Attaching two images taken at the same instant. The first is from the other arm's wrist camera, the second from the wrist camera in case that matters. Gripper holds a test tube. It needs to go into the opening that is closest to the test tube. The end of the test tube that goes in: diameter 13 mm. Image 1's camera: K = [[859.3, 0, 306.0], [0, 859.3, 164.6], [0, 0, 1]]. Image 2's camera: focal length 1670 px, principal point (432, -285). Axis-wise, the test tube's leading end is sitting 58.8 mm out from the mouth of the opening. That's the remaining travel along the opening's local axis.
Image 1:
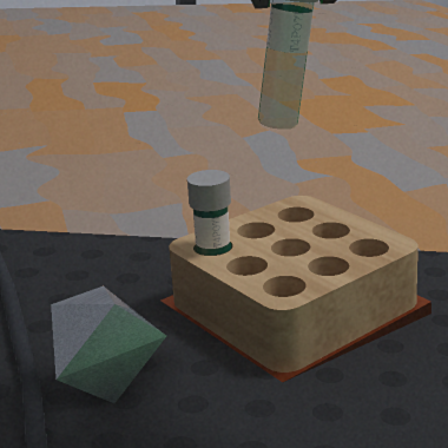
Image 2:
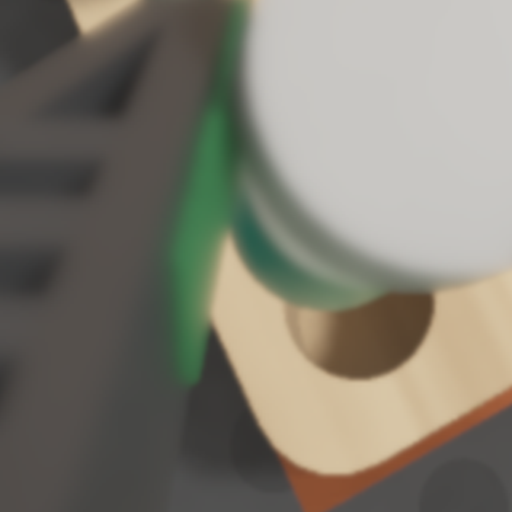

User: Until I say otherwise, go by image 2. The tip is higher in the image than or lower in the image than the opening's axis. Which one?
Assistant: Higher
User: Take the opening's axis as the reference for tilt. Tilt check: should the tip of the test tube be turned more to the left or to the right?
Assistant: right
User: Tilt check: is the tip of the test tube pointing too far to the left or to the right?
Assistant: left
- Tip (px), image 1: (277, 123)
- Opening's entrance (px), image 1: (284, 286)
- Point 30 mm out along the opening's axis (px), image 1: (281, 206)
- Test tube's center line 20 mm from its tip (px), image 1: (285, 63)
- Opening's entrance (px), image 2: (359, 298)
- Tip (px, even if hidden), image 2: (324, 206)
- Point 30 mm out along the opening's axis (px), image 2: (345, 270)
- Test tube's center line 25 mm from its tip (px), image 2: (372, 153)
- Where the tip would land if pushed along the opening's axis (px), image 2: (359, 283)
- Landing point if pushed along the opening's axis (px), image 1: (283, 284)
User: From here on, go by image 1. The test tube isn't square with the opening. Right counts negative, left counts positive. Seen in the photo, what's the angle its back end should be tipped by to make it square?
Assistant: 9°
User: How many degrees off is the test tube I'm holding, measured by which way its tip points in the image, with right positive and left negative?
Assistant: -9°
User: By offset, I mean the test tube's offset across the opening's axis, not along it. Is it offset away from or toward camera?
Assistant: Away
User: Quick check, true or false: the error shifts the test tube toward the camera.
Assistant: False
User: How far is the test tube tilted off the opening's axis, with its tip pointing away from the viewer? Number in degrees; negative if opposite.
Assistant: -1
